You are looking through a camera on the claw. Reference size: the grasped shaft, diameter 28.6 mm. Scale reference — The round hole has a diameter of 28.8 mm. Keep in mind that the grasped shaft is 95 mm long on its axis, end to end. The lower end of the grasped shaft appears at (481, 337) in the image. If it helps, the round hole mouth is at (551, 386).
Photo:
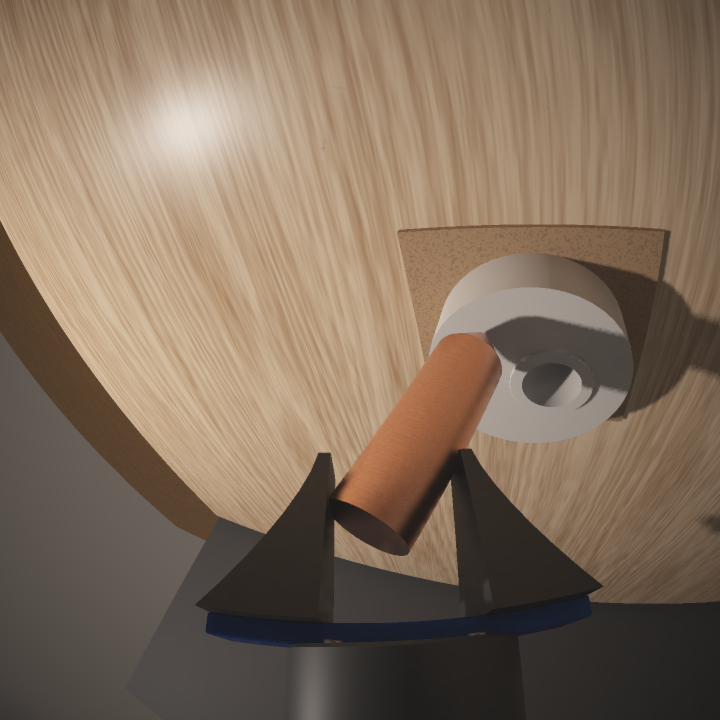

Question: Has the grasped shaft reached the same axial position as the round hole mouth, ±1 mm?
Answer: yes
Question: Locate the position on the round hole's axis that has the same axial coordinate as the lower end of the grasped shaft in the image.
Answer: (551, 387)
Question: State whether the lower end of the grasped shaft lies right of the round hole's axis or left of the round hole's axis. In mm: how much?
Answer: 33 mm left
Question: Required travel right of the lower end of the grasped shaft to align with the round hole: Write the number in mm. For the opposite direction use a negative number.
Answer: 33
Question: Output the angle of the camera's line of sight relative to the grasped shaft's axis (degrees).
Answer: 41
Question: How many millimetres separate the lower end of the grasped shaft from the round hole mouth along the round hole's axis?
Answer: 1 mm
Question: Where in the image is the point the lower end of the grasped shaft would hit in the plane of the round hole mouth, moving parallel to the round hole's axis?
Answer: (482, 336)
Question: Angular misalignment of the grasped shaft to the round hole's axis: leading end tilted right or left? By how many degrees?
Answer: 12 degrees right
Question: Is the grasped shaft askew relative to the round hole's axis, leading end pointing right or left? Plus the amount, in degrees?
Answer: 12 degrees right
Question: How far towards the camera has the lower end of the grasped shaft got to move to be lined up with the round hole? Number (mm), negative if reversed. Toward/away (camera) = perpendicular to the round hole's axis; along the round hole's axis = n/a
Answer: -26
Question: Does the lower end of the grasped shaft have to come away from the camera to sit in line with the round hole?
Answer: yes
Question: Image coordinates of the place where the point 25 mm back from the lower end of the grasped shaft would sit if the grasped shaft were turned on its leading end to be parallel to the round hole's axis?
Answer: (474, 378)
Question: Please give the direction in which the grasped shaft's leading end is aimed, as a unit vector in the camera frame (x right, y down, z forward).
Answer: [0.53, -0.62, 0.58]
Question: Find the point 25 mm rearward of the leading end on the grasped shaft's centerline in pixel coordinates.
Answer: (460, 375)
